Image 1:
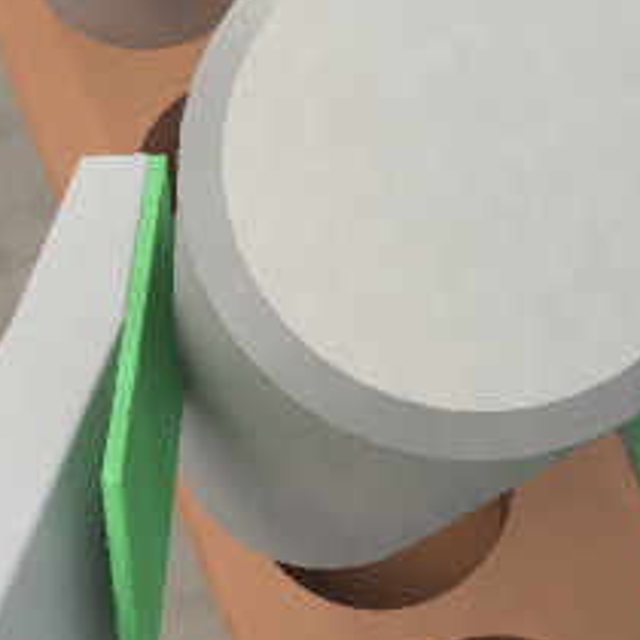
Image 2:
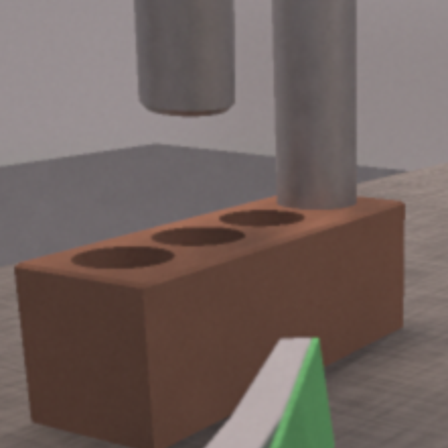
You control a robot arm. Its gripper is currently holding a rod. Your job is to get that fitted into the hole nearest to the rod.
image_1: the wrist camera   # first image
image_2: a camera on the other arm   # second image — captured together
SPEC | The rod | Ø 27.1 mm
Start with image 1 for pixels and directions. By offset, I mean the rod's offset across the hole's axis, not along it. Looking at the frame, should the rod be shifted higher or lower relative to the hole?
Lower

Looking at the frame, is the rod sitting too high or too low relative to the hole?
Too high

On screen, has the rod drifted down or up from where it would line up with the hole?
Up

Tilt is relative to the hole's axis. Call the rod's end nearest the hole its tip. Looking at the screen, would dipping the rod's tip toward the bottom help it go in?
Yes

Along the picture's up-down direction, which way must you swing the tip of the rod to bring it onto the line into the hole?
Downward

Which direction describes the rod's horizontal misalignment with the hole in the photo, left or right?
Left

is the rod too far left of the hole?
yes

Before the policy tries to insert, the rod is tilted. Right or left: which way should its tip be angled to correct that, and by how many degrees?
Right, 6 degrees

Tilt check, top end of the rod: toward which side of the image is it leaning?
Right
